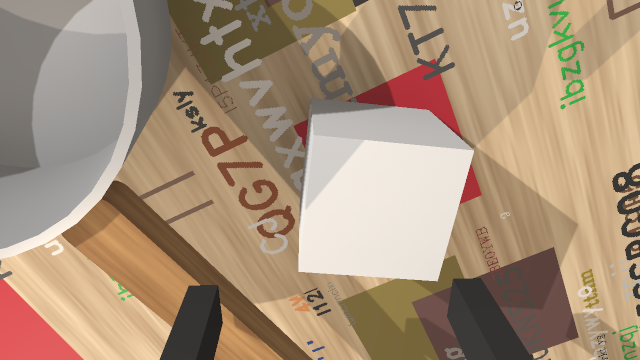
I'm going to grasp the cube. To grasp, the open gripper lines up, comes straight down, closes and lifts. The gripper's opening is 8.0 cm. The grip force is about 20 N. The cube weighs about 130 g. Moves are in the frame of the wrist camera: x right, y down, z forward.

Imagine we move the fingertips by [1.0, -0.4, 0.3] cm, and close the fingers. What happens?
The fingers miss it, and close on air.

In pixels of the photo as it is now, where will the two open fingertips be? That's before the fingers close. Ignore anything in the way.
[251, 290] and [474, 284]
